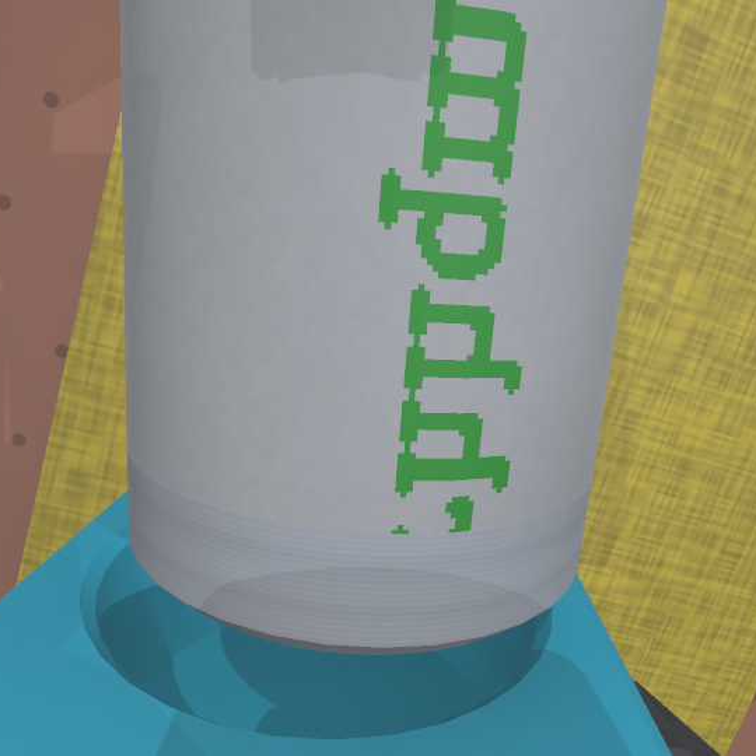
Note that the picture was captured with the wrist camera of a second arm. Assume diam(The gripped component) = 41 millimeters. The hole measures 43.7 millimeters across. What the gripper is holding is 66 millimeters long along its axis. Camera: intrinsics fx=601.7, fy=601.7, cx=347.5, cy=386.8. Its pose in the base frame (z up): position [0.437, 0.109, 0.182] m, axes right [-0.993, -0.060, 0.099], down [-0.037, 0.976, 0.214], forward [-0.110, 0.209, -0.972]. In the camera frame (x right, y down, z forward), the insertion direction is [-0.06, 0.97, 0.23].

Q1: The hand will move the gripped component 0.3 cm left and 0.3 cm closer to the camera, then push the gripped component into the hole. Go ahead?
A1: Not yet. That move goes the wrong way. Move the gripped component 0.3 cm left and 0.3 cm farther from the camera. Then push it straight in.
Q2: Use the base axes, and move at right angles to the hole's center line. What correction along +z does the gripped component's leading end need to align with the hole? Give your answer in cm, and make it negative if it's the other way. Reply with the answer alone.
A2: -0.3
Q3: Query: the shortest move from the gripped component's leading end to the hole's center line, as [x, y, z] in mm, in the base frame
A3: [2.5, -0.1, -3.4]
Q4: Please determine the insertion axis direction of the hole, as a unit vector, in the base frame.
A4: [0.00, 1.00, -0.02]
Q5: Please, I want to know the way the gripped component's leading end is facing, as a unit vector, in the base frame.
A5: [0.00, 1.00, 0.00]
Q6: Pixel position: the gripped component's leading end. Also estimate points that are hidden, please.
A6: (352, 532)
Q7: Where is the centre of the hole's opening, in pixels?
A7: (321, 562)
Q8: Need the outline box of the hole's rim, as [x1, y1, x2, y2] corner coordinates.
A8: [96, 482, 537, 724]
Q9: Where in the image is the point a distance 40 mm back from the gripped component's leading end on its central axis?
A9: (382, 88)
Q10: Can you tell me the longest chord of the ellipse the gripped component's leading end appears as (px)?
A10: 397 px
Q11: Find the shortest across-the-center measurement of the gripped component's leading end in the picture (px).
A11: 185 px
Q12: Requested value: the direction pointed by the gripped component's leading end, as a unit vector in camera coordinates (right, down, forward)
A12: [-0.06, 0.98, 0.21]
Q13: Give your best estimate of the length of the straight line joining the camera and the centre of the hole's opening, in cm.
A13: 6.5 cm
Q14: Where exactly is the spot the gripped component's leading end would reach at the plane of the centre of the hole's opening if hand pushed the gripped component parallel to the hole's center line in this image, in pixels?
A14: (348, 580)
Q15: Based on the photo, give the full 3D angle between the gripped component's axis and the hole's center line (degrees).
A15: 1.1 degrees
